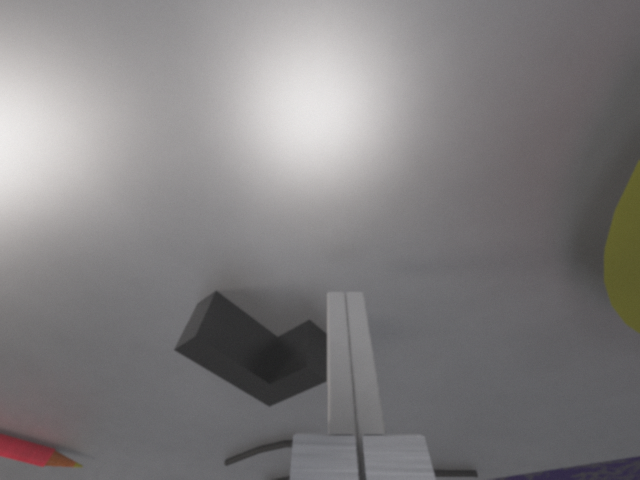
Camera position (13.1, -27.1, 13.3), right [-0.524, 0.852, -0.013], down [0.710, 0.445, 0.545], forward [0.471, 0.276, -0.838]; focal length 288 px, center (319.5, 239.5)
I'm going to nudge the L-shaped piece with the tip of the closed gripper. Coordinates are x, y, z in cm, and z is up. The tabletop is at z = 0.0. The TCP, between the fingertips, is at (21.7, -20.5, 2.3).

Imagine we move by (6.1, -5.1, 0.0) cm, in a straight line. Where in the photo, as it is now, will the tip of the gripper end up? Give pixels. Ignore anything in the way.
(210, 330)

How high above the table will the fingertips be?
2.3 cm

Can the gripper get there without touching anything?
No.
